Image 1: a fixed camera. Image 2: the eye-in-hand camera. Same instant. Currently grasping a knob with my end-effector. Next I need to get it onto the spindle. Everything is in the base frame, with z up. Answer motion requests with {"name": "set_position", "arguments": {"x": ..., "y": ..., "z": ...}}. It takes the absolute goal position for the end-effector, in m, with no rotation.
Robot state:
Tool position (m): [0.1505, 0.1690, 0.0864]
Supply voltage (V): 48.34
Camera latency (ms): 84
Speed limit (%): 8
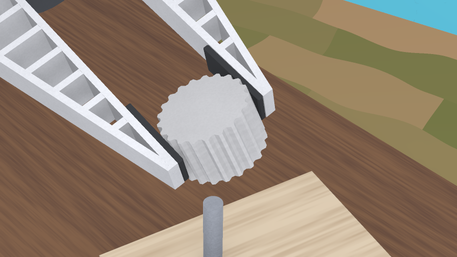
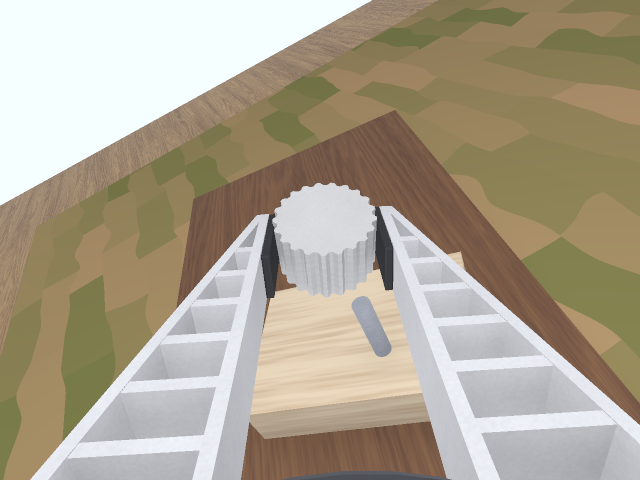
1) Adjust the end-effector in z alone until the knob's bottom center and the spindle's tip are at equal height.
{"name": "set_position", "arguments": {"x": 0.1505, "y": 0.1690, "z": 0.0606}}

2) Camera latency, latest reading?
84 ms
